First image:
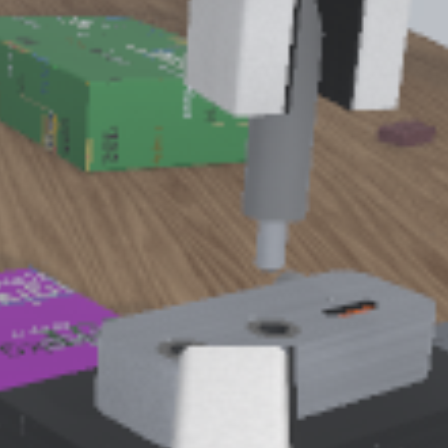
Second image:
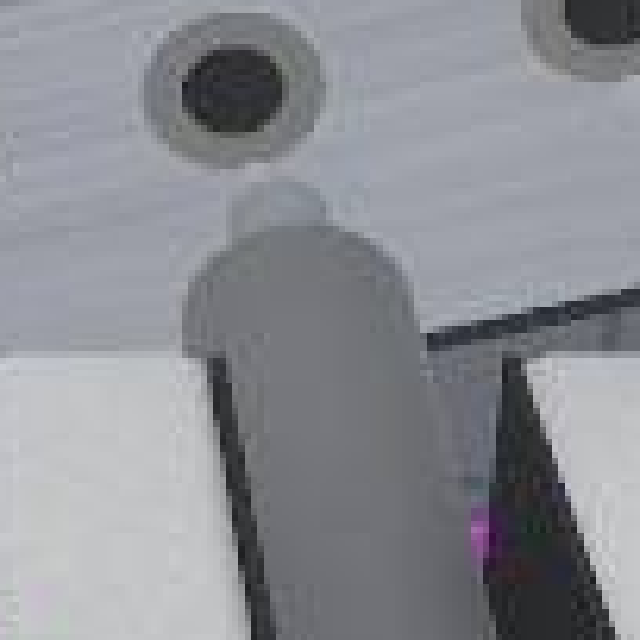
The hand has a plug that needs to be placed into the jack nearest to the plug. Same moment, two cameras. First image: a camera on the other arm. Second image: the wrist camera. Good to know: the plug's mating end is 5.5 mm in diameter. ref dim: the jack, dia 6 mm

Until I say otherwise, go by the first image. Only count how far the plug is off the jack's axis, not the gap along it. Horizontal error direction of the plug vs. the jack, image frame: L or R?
L
